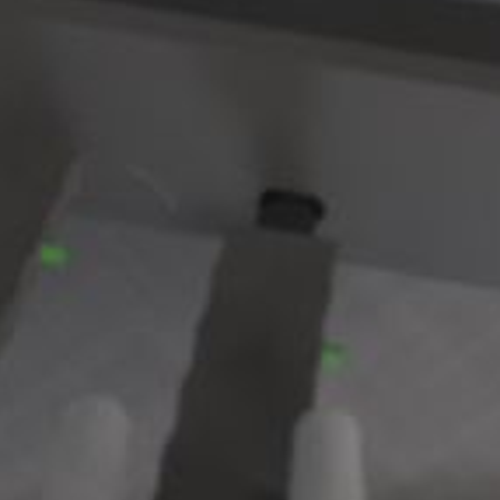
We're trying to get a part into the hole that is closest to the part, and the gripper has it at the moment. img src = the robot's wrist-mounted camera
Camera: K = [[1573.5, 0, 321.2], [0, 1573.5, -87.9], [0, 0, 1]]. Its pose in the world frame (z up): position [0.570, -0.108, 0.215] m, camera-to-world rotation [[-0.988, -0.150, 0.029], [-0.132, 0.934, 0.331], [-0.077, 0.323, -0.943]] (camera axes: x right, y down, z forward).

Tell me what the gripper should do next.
It's lined up and straight, so push it straight in.
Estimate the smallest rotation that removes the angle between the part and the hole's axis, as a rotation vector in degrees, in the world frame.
[0, 0, 0]
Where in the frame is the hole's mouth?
x=291, y=206
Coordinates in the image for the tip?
x=289, y=207
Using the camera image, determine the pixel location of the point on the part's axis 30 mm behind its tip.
x=244, y=417
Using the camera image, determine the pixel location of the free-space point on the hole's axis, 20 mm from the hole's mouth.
x=265, y=335
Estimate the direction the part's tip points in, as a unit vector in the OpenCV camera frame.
[0.10, -0.37, 0.93]
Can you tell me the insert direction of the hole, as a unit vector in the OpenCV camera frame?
[0.09, -0.36, 0.93]
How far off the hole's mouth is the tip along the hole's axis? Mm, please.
0.2 mm
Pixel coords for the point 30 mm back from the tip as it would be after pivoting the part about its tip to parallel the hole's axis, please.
x=247, y=415
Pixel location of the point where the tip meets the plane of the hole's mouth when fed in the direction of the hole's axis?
x=289, y=206
